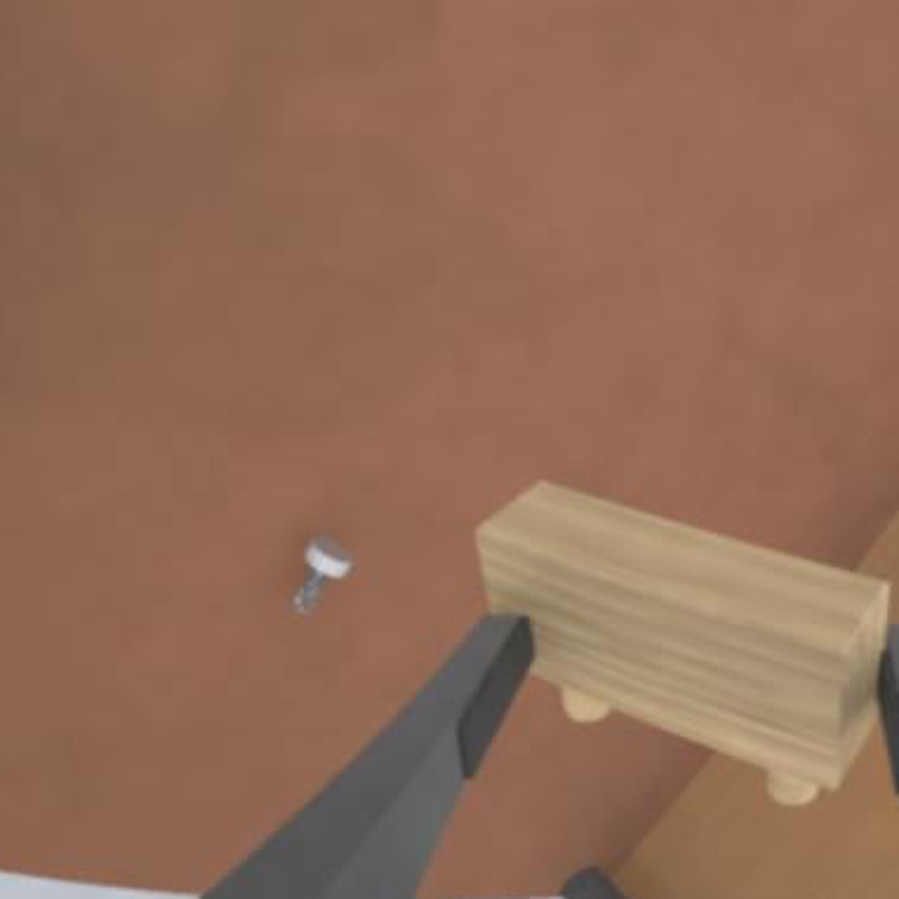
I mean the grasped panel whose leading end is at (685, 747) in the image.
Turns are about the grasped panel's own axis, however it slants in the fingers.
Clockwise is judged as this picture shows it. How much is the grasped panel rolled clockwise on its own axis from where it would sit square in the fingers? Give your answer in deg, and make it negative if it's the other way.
26

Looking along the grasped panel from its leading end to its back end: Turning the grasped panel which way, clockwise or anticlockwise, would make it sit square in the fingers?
clockwise

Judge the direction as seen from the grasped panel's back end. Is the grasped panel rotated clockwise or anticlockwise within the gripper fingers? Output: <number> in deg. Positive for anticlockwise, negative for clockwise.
-26

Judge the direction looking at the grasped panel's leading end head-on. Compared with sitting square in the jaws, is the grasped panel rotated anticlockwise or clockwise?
anticlockwise
